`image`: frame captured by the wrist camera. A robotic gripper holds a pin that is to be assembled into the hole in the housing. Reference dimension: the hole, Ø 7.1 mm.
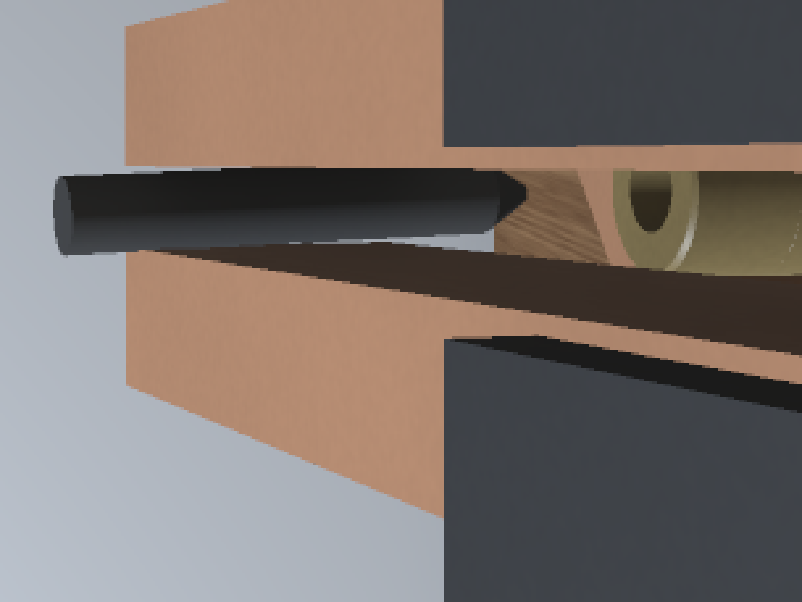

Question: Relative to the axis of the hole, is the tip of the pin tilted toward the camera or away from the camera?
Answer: Away
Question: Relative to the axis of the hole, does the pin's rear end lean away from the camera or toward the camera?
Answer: Toward
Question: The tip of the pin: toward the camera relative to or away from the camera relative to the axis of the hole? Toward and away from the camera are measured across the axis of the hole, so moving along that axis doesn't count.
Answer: Away
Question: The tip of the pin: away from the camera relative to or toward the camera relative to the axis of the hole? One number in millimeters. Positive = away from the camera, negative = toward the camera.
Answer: 2
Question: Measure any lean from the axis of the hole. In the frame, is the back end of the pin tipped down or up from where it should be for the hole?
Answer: down
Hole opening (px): x=650, y=189
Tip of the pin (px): x=523, y=193
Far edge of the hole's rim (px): x=629, y=189
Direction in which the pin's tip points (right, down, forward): [0.98, -0.05, 0.20]
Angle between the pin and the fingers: 91 degrees
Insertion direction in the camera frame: [0.99, -0.01, 0.11]
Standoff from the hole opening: 10 mm
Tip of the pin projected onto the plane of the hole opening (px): x=641, y=191
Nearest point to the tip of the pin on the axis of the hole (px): x=530, y=191
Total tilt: 5 degrees
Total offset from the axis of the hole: 2 mm
